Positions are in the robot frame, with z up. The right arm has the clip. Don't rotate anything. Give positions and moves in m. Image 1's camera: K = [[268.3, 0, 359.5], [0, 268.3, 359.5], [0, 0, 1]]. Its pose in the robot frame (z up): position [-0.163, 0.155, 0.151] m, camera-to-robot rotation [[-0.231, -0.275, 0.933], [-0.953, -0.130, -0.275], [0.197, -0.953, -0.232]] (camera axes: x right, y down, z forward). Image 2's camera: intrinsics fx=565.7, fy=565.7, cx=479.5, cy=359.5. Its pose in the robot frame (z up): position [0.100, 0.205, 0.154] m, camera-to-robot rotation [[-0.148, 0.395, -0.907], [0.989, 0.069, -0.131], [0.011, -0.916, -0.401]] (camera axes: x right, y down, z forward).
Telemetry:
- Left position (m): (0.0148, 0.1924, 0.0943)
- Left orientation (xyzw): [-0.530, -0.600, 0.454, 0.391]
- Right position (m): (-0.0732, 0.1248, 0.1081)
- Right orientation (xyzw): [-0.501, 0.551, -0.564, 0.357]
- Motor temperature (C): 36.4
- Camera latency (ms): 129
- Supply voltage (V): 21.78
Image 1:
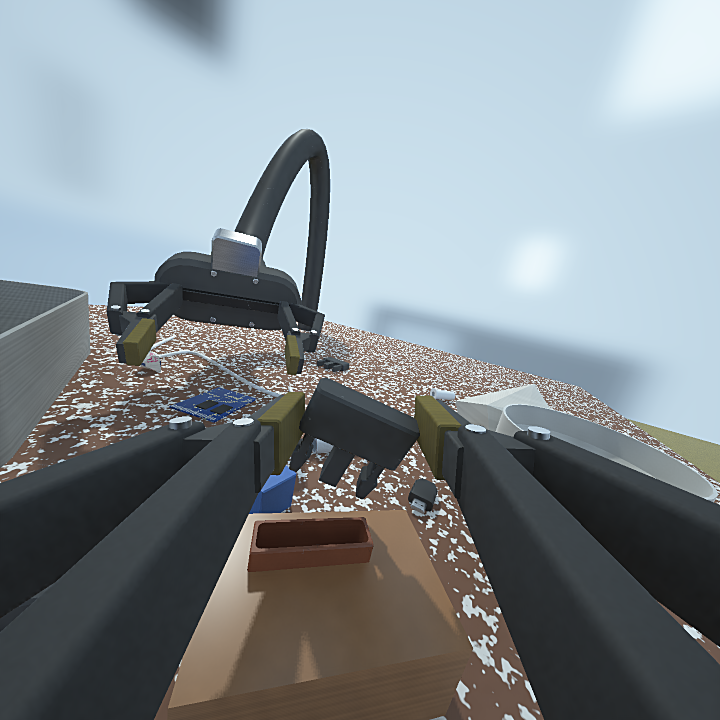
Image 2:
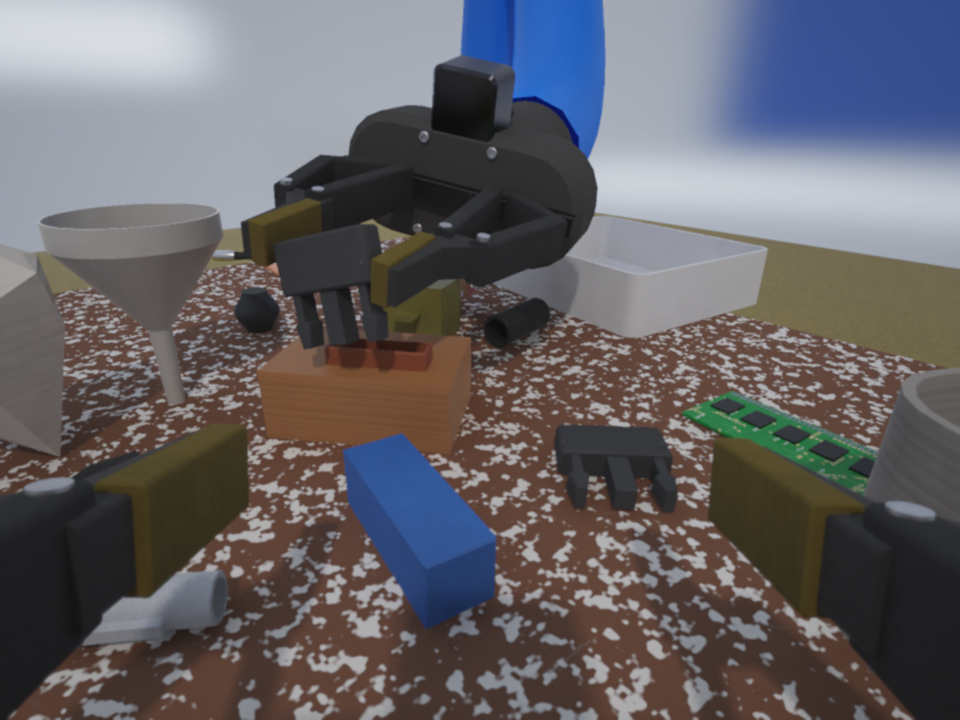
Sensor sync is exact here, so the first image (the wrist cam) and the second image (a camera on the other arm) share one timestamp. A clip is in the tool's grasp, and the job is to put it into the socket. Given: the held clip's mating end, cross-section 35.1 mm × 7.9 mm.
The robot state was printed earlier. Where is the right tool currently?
(-0.0732, 0.1248, 0.1081)
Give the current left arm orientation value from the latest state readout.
[-0.530, -0.600, 0.454, 0.391]
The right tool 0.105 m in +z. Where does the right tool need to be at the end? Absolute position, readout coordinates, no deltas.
(-0.0732, 0.1248, 0.2131)
